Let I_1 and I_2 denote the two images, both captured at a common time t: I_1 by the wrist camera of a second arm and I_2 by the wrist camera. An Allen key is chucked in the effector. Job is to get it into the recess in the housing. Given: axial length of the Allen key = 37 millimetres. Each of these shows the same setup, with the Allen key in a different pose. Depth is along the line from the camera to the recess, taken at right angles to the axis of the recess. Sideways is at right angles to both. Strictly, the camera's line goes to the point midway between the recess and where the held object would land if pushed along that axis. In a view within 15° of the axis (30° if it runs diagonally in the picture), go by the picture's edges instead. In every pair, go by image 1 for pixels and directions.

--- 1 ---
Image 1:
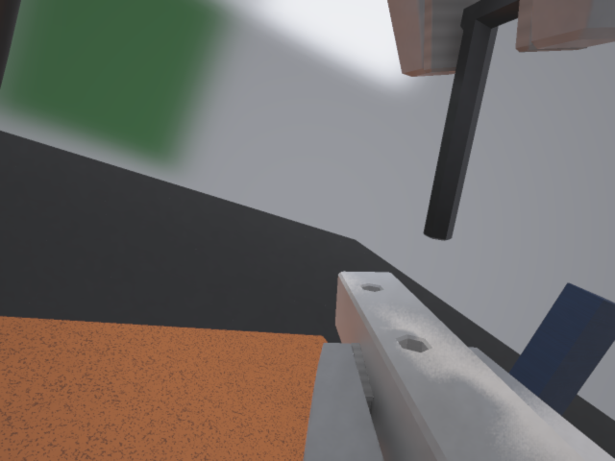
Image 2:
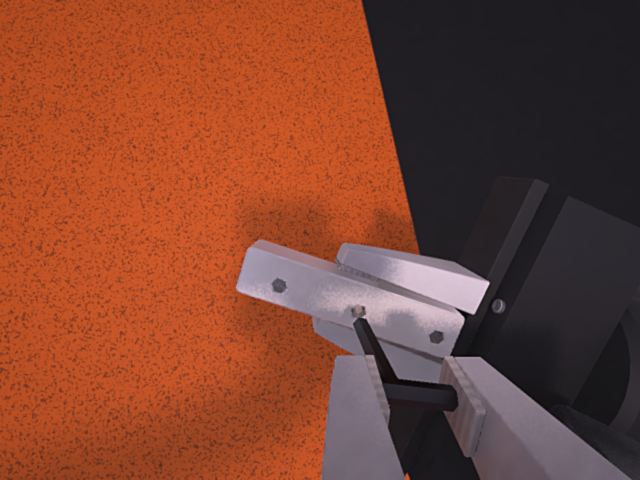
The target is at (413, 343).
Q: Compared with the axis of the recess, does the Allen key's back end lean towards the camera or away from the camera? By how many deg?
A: 2 degrees towards
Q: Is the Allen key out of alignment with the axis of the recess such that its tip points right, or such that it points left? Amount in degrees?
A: 5 degrees left
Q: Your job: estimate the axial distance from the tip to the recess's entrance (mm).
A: 19

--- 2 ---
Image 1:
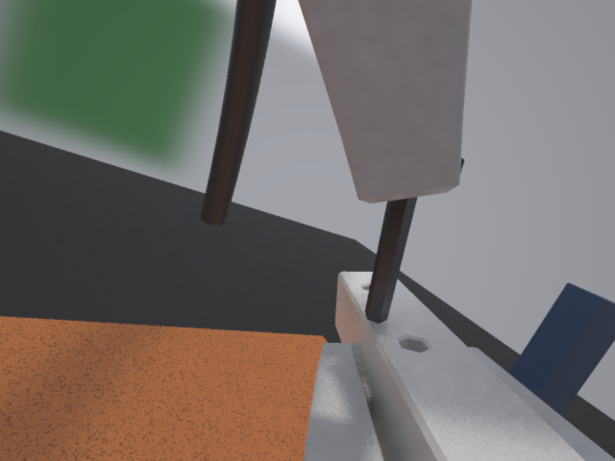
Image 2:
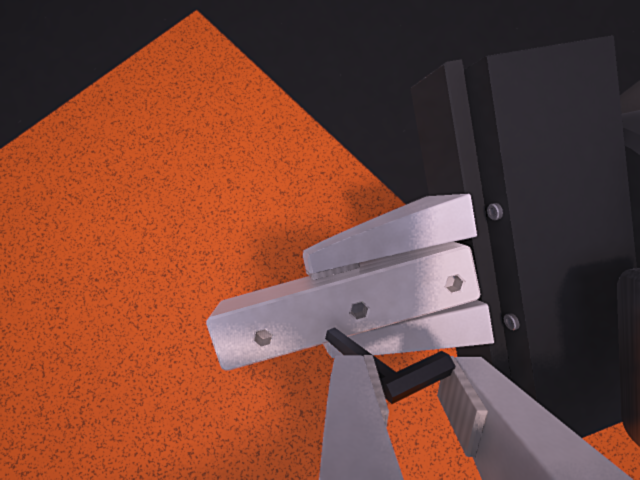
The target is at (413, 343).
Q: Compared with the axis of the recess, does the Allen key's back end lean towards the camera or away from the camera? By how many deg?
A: 15 degrees towards
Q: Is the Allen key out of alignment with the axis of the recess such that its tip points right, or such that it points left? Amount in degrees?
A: 7 degrees left
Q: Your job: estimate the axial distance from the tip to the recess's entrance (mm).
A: 1
